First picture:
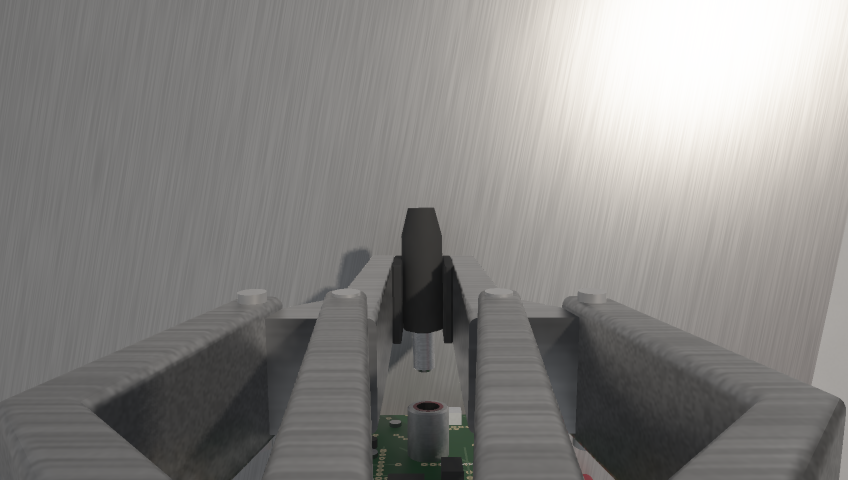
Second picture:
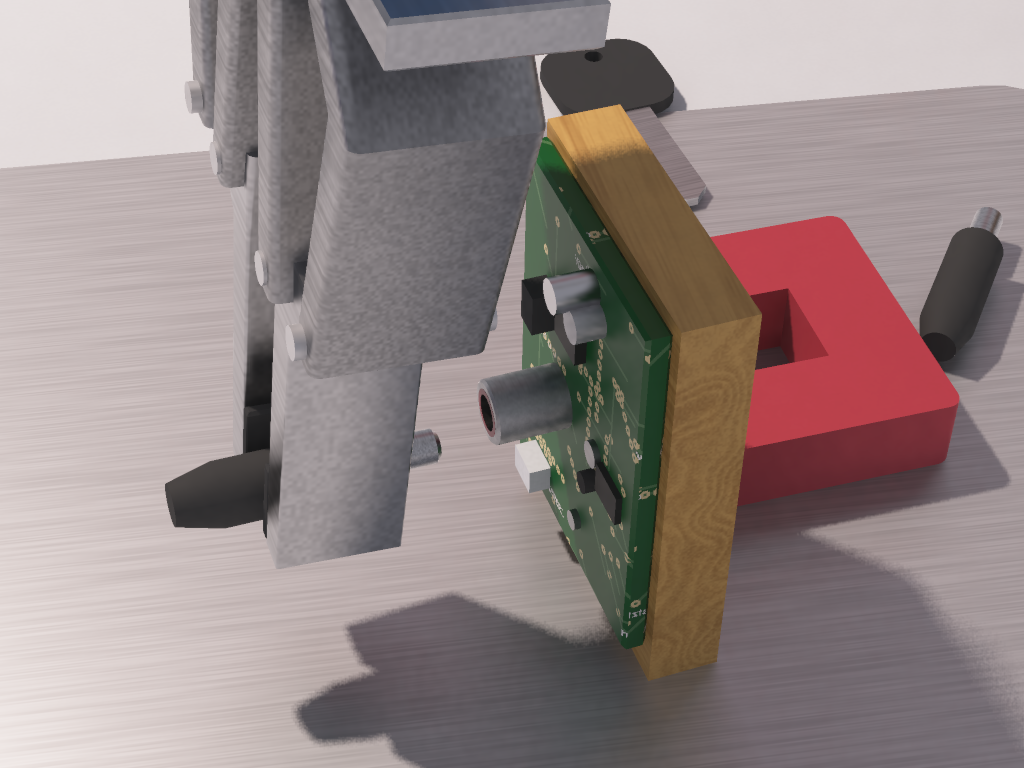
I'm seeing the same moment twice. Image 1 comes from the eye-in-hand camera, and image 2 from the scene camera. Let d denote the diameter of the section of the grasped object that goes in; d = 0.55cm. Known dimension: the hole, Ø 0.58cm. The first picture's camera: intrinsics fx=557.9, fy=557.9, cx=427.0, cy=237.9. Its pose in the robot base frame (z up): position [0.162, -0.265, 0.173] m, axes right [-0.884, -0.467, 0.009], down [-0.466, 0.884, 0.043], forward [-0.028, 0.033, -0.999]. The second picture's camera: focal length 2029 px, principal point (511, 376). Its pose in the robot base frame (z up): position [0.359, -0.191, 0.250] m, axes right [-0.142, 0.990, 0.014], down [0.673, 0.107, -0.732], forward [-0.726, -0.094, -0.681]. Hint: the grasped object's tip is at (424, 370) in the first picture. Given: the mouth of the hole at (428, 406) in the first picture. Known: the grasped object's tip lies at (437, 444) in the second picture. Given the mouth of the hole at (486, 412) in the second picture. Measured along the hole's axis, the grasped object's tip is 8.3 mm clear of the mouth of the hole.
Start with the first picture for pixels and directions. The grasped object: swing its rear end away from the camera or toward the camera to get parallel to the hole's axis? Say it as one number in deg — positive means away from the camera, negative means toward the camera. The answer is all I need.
2

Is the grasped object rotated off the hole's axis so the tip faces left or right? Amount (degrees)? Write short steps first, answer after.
Tip at (424, 370)
30 mm back along its center line: (421, 253)
If it were straight, that would be at (424, 253)
The difference has a component of 2.1 px left
At about 3.96 px/mm, that's 2.1 / 3.96 = 0.5 mm
Its rear end leans asin(0.5 / 30) = 1° that way, so its tip points right
Answer: right, 1°

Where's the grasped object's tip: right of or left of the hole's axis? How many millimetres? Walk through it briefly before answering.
Tip at (424, 370), hole at (428, 406)
Gap along the axis ≈ 8.3 mm
Pushed straight in, it lands at (424, 402)
Its miss has a component of 3.9 px left
Scale that way ≈ 3.94 px/mm
Offset = 3.9 / 3.94 = 1.0 mm
Answer: left, 1.0 mm

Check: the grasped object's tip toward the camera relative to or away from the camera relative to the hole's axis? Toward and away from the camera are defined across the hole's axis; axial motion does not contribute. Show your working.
The first picture: tip at (424, 370), hole at (428, 406)
The second picture: tip at (437, 444), hole at (486, 412)
Let g be the gap along the axis, d the offset away from the first picture's camera, and s the offset to the right in the first picture
s ≈ -1.0 mm
In the first picture it looks 8.9 mm out along the axis: 0.94 g + 0.33 d = 8.9
In the second picture it looks 3.0 mm across the axis (down is positive): 0.69 d - 0.72 s = 3.0
Solving: g = 8.3 mm, d = 3.3 mm
Answer: away
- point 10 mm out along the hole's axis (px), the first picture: (428, 366)
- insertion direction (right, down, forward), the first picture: [0.00, 1.00, 0.04]
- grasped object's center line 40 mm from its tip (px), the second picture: (180, 503)
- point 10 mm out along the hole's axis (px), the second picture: (424, 427)
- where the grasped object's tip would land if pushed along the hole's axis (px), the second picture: (488, 432)
